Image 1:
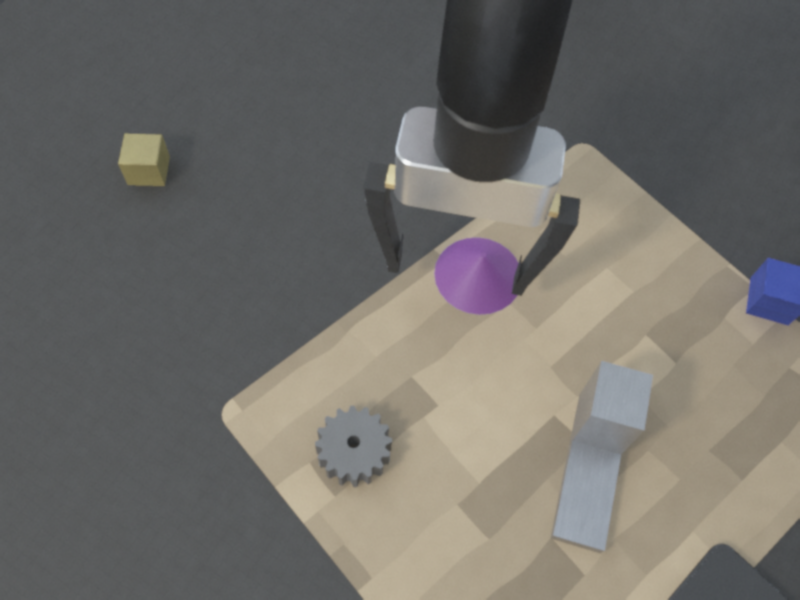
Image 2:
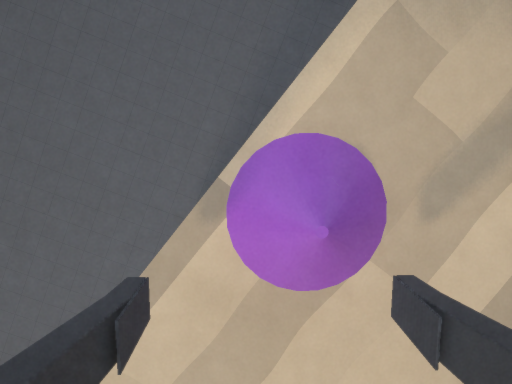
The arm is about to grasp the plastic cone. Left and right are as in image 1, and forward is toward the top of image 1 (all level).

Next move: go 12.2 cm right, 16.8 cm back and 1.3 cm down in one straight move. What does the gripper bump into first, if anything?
The stepped steel block
